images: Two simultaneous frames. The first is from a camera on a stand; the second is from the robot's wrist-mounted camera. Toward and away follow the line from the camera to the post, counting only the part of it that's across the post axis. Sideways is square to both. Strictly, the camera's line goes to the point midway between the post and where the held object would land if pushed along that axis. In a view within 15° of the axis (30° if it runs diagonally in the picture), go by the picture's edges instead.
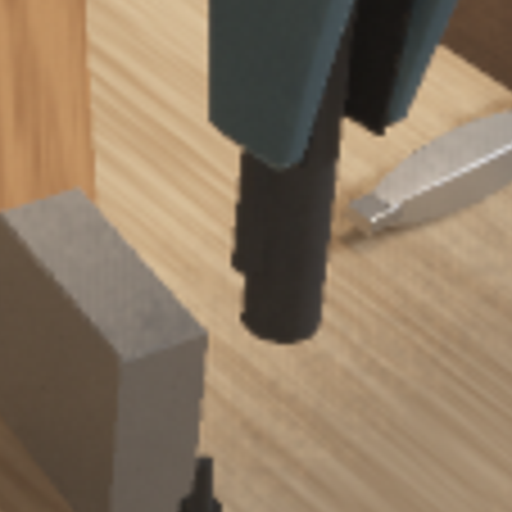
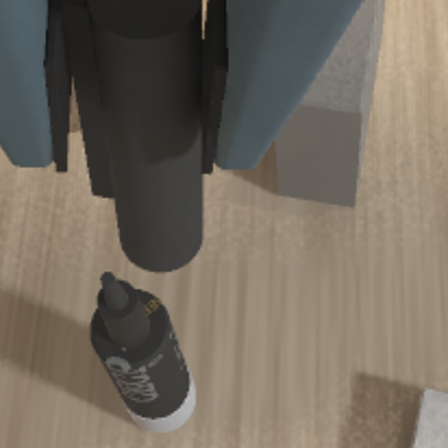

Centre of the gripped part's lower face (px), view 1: [280, 322]
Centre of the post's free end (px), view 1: [205, 459]
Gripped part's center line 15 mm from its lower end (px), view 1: [290, 219]
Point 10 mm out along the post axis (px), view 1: [211, 400]
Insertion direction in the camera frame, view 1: [-0.06, 0.82, 0.57]
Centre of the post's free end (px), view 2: [107, 278]
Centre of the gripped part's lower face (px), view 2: [161, 235]
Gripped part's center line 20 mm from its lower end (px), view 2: [155, 146]
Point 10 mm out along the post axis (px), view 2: [94, 250]
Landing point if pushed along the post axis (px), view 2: [177, 288]
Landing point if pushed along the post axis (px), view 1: [267, 434]

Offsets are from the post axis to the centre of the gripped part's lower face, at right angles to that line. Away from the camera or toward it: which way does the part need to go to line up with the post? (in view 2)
away

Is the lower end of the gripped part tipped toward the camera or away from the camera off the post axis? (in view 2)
Toward
